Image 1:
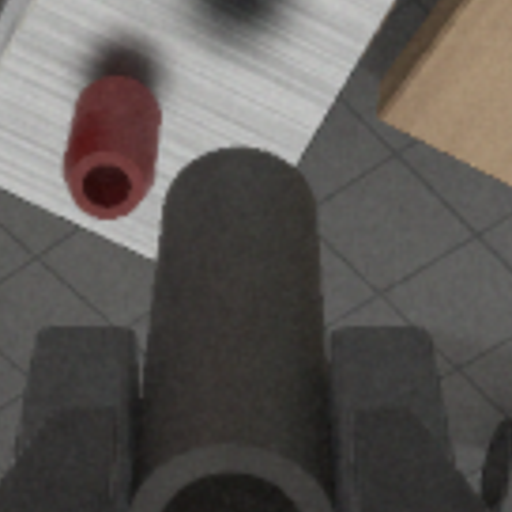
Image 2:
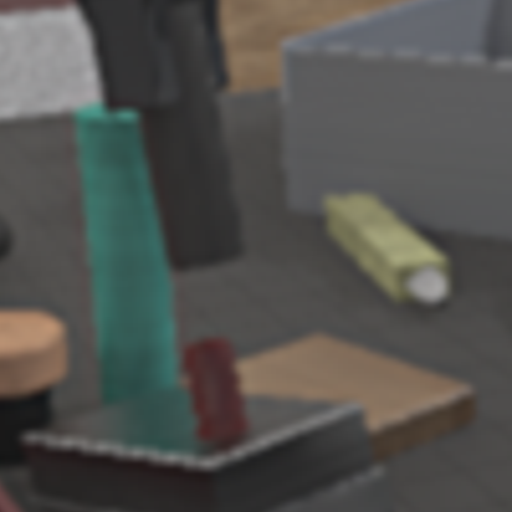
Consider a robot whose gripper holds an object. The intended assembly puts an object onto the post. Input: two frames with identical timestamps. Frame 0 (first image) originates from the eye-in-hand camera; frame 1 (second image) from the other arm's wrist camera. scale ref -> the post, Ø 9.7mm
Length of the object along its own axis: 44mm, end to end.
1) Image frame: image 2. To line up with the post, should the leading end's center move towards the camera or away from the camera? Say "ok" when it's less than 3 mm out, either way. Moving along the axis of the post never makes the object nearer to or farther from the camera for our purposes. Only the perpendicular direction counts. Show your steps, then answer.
Image 2: leading end at (207, 261), post at (206, 342)
Image 1: leading end at (239, 215), post at (106, 186)
Let g be the gap along the axis, d the offset away from image 2's camera, and s the offset to the right in image 2
s ≈ 2.8 mm
In image 2 it looks 14.0 mm out along the axis: 0.98 g + 0.18 d = 14.0
In image 1 it looks 12.6 mm across the axis (right is positive): 0.82 d + 0.57 s = 12.6
Solving: g = 11.8 mm, d = 13.4 mm
Answer: Towards
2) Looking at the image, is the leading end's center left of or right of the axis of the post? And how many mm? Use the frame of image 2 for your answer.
2.8 mm right
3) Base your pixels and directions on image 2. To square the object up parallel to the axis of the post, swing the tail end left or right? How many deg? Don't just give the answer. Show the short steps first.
Leading end at (207, 261)
20 mm back along its center line: (185, 149)
If it were straight, that would be at (186, 148)
The difference has a component of 0.9 px left
At about 5.78 px/mm, that's 0.9 / 5.78 = 0.2 mm
Its tail end leans asin(0.2 / 20) = 1° that way, so its leading end points right
Answer: 1° right
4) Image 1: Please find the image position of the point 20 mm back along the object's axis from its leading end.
(236, 336)
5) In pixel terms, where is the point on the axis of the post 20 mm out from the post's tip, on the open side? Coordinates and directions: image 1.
(90, 294)
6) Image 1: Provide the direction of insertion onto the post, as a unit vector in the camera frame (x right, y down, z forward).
[0.00, -0.30, 0.95]
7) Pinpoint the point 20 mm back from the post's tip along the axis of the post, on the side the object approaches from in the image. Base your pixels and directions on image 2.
(184, 227)
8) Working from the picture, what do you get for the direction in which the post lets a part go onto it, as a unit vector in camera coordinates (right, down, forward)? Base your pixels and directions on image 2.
[0.17, 0.96, 0.20]
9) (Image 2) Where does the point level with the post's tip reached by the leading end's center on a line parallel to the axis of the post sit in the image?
(219, 326)
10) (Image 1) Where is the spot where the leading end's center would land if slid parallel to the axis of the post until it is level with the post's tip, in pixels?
(239, 156)
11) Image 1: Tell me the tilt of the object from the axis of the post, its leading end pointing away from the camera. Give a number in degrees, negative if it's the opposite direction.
0
